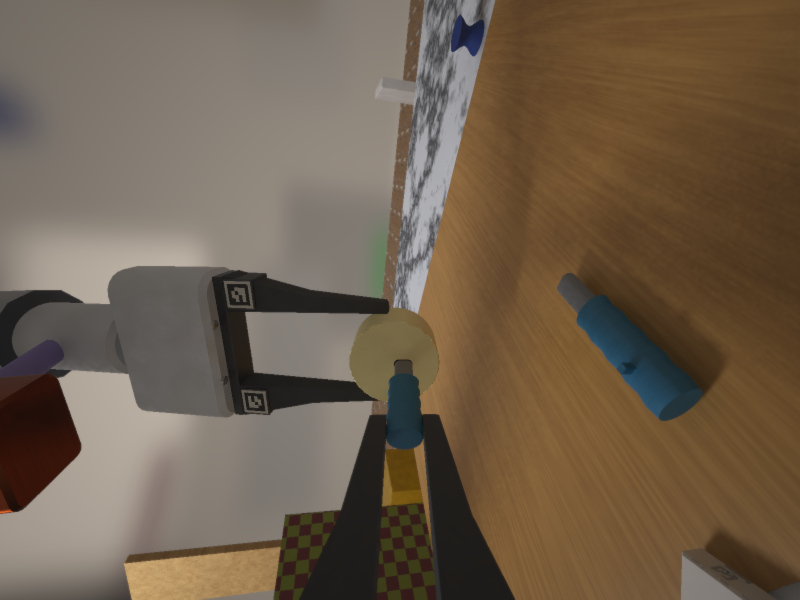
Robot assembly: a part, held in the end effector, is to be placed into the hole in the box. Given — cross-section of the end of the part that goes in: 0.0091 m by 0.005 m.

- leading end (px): (403, 364)
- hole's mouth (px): (403, 364)
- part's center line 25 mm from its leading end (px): (403, 391)
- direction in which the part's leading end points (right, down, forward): [0.01, -0.28, 0.96]
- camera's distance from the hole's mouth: 17.9 cm
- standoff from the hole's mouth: 0.2 mm
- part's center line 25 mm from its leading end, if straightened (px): (403, 391)
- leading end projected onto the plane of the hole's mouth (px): (403, 364)
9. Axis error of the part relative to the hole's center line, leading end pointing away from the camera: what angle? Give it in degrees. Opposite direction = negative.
0
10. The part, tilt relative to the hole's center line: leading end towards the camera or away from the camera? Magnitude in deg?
0 deg
